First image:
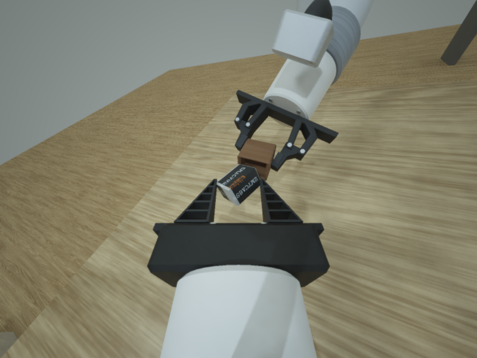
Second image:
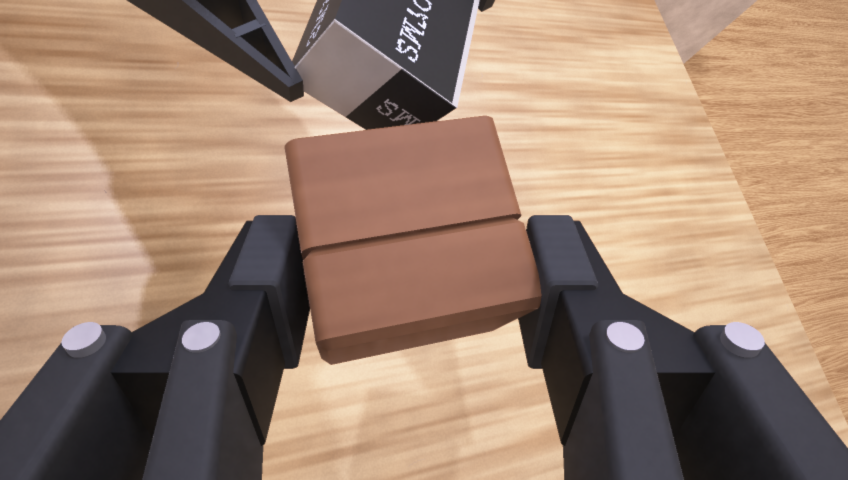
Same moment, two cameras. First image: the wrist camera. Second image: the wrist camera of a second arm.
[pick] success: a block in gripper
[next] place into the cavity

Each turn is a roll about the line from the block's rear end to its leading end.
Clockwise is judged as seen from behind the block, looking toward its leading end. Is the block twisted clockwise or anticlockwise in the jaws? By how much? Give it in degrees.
35 degrees anticlockwise

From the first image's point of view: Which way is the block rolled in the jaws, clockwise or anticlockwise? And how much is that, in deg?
35 degrees anticlockwise

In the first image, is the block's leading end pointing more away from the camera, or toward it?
away
